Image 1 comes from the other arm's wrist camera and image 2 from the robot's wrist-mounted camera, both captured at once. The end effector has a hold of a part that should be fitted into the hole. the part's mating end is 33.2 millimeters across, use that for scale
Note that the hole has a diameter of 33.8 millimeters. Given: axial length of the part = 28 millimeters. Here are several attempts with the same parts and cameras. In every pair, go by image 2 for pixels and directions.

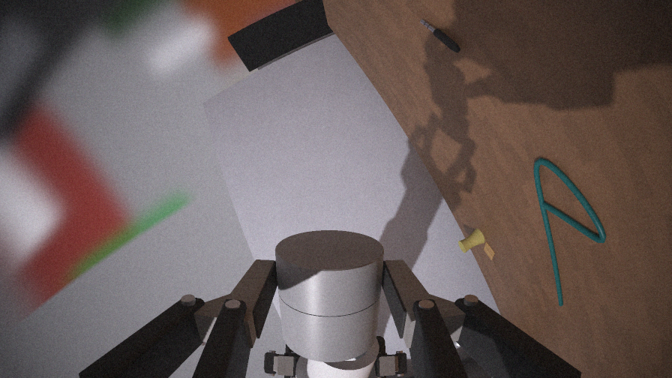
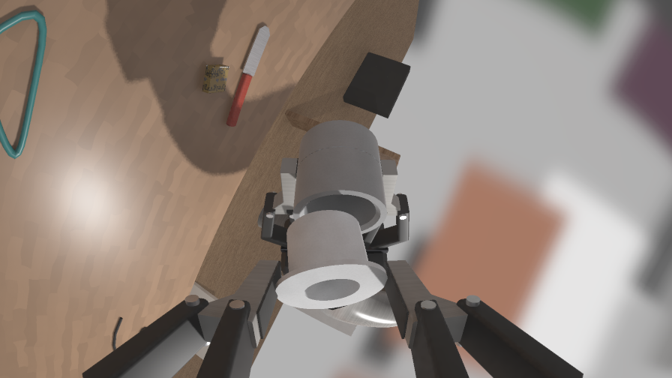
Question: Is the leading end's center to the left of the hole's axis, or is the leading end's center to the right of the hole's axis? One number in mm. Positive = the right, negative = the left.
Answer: -7.5

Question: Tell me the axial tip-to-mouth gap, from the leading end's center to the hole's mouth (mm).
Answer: 8.4

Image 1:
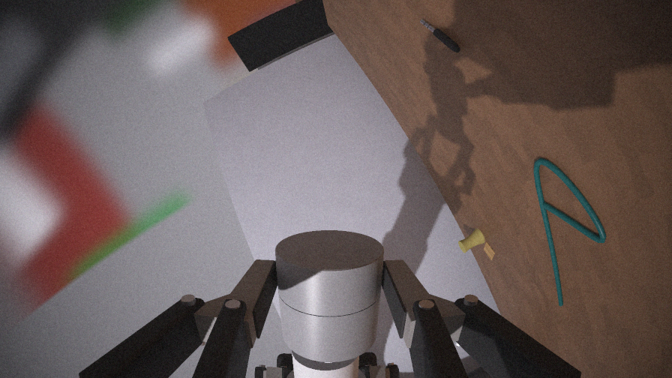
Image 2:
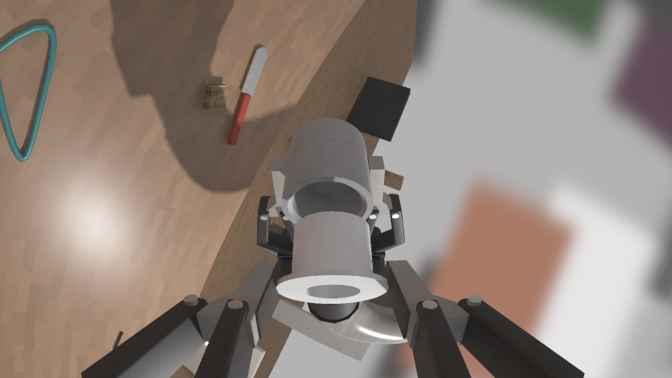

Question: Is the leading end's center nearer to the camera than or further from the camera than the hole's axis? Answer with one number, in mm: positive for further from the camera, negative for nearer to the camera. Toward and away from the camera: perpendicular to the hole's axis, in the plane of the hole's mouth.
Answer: -0.8

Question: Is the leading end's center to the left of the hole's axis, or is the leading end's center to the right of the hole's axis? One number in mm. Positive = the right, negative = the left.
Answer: 2.0

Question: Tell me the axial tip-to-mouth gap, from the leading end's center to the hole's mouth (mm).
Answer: 13.2

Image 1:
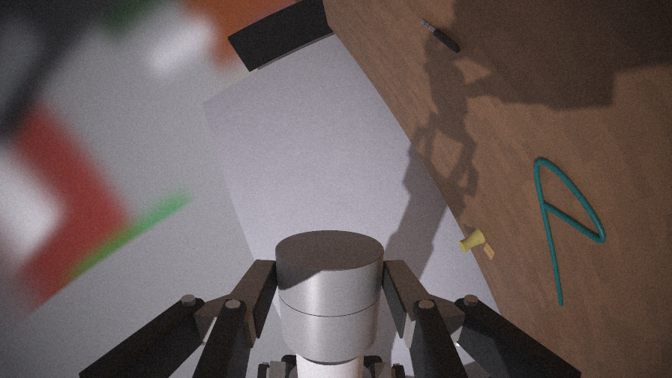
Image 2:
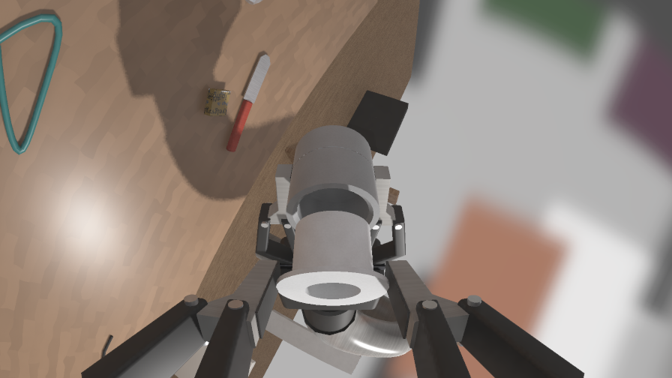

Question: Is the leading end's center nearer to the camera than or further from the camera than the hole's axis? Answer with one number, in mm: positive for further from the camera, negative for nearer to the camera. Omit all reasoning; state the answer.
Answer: 0.2

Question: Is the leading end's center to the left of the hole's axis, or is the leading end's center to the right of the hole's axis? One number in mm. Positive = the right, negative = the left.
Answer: -0.1

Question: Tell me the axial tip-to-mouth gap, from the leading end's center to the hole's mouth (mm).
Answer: 8.6

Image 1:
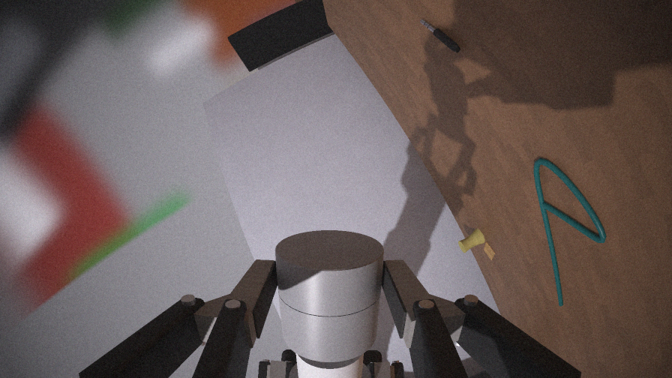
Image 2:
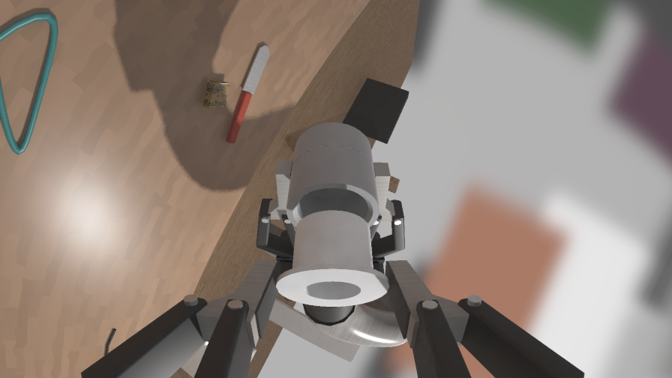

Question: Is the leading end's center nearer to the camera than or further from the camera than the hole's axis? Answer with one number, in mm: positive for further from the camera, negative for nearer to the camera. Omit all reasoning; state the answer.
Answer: 0.0

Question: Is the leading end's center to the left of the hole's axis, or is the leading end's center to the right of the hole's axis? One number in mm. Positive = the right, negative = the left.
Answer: 0.0

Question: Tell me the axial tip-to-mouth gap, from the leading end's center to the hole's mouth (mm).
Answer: 9.8

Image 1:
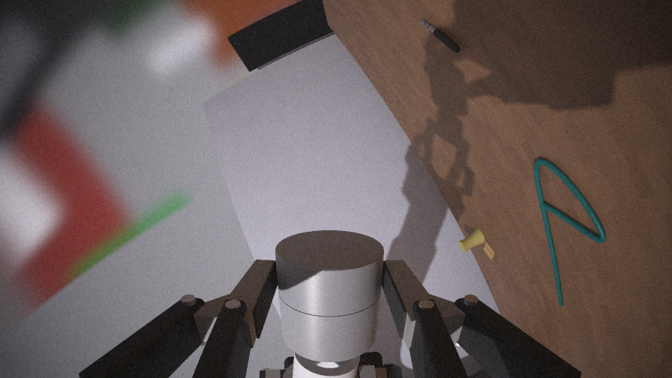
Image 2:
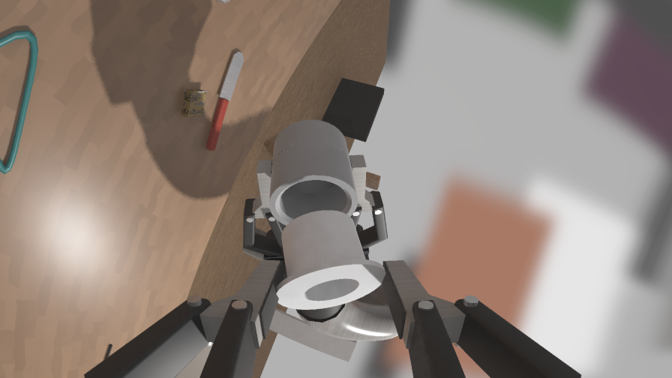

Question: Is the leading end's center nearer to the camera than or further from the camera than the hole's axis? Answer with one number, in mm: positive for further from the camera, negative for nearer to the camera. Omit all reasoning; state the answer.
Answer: -2.1

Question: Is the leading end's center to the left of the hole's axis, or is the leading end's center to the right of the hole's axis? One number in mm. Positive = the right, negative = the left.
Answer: 1.2

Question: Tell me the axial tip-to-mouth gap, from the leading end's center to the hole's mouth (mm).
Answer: 17.1
